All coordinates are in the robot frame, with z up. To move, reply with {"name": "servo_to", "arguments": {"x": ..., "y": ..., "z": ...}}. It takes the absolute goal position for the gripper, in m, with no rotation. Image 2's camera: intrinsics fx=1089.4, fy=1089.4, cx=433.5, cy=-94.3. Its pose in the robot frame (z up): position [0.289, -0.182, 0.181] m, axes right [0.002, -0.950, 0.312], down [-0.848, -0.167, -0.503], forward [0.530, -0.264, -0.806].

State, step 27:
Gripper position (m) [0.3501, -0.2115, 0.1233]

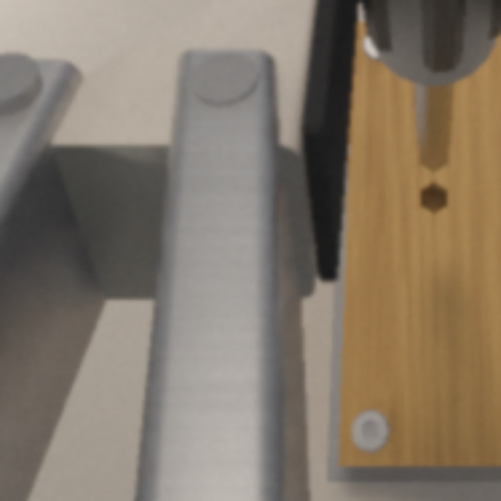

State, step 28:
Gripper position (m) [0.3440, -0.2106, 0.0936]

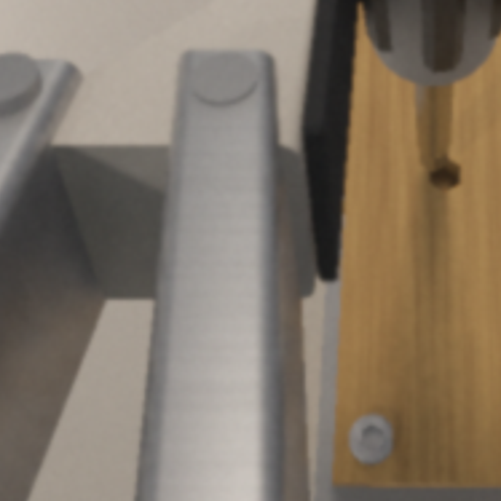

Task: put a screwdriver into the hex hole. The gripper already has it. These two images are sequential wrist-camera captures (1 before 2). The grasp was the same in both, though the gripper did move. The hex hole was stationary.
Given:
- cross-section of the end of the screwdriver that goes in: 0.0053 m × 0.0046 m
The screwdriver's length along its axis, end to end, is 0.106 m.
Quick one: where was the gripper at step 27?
[0.3501, -0.2115, 0.1233]
